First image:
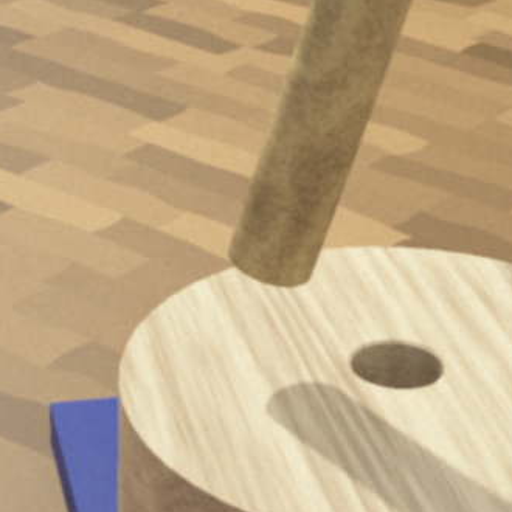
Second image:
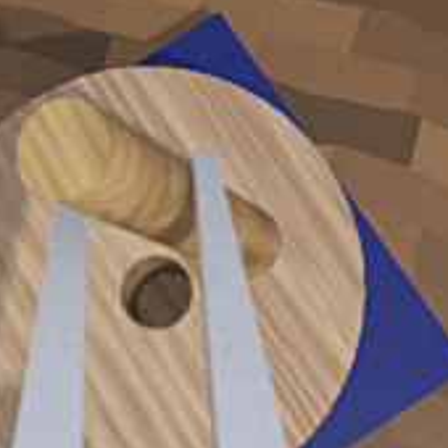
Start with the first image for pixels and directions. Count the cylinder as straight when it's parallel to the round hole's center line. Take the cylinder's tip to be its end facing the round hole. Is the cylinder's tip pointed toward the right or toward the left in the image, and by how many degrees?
Toward the left, 14.6°
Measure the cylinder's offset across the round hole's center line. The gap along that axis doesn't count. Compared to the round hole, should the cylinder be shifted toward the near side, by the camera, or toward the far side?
Toward the far side, 1.7 mm.
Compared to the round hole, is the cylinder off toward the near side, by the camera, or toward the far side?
Toward the near side, 1.7 mm.
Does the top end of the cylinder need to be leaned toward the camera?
No
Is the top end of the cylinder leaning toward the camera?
Yes
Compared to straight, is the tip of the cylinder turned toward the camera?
No
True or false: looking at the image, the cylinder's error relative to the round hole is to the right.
False
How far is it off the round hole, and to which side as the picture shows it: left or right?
19.5 mm to the left
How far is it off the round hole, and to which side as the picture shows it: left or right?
19.5 mm to the left
